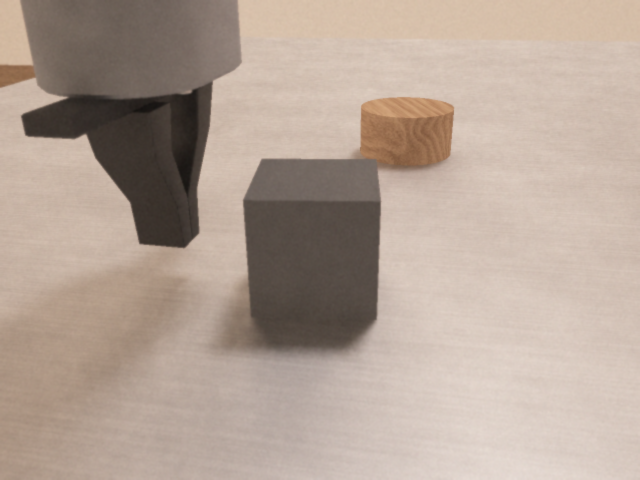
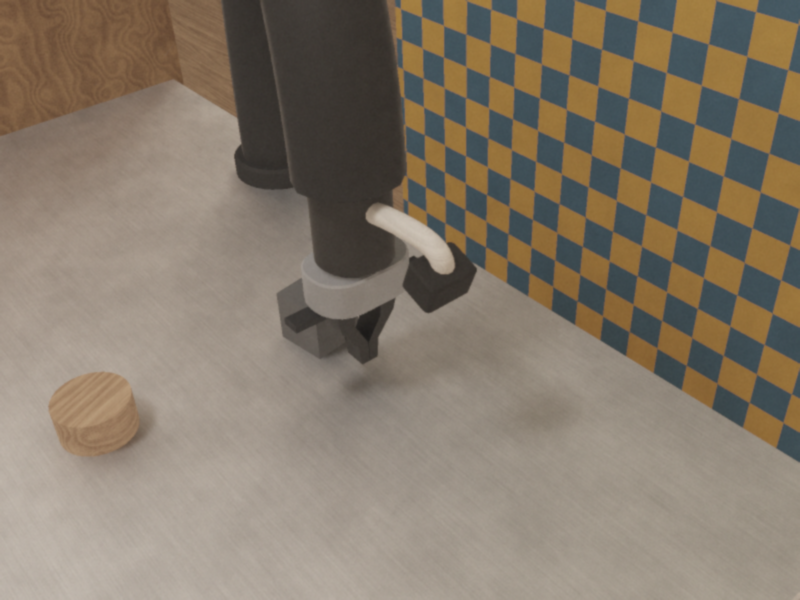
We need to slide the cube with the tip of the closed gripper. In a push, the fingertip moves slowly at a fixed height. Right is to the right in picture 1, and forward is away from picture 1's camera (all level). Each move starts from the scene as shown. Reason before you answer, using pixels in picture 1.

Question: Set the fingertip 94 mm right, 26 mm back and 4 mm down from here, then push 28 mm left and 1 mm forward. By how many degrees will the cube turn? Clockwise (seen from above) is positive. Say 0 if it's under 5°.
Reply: Center of mass: [316, 234]
Path: [435, 279] to [350, 279]
Looking along the push, its line passes 13 mm left of the center of mass.
Pushing on the left turns it clockwise.
Answer: 9

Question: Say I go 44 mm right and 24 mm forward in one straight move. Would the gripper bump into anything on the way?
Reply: Path of the gripper's tip: [169, 238] to [291, 212]
Height above the table: 15 mm to 15 mm
After 29 mm, a finger hits the cube at [264, 217].
Answer: Yes

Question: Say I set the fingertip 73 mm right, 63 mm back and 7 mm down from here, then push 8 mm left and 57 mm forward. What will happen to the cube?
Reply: Center of mass: [316, 234]
Path: [383, 354] to [346, 261]
Looking along the push, its line passes 11 mm right of the center of mass.
Pushing on the right turns it counterclockwise.
Answer: It slides, and turns counterclockwise by about 60° (seen from above).

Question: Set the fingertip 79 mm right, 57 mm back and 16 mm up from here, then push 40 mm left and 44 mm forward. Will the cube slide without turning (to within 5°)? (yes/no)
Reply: Center of mass: [316, 234]
Path: [409, 269] to [272, 210]
Looking along the push, its line passes 12 mm left of the center of mass.
Pushing on the left turns it clockwise.
Answer: no

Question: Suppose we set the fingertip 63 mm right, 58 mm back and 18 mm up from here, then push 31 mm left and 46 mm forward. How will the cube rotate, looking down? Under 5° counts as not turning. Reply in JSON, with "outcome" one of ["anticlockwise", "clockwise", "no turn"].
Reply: Center of mass: [316, 234]
Path: [346, 264] to [250, 202]
Looking along the push, its line passes 19 mm left of the center of mass.
Pushing on the left turns it clockwise.
Answer: {"outcome": "clockwise"}

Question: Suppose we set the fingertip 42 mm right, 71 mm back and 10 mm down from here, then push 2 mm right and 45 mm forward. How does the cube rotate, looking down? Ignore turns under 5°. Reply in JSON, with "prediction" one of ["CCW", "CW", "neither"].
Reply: Center of mass: [316, 234]
Path: [269, 379] to [286, 295]
Looking along the push, its line passes 9 mm left of the center of mass.
Pushing on the left turns it clockwise.
Answer: {"prediction": "CW"}

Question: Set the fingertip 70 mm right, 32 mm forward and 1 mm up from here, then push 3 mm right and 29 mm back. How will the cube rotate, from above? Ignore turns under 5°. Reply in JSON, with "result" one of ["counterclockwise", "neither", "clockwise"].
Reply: Center of mass: [316, 234]
Path: [354, 202] to [367, 230]
Looking along the push, its line passes 20 mm left of the center of mass.
Pushing on the left turns it clockwise.
Answer: {"result": "clockwise"}

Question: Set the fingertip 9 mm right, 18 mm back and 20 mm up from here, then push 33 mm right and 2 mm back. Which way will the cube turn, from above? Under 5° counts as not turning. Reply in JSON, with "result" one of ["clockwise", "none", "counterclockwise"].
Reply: Center of mass: [316, 234]
Path: [177, 207] to [279, 208]
Looking along the push, its line passes 10 mm right of the center of mass.
Pushing on the right turns it counterclockwise.
Answer: {"result": "counterclockwise"}
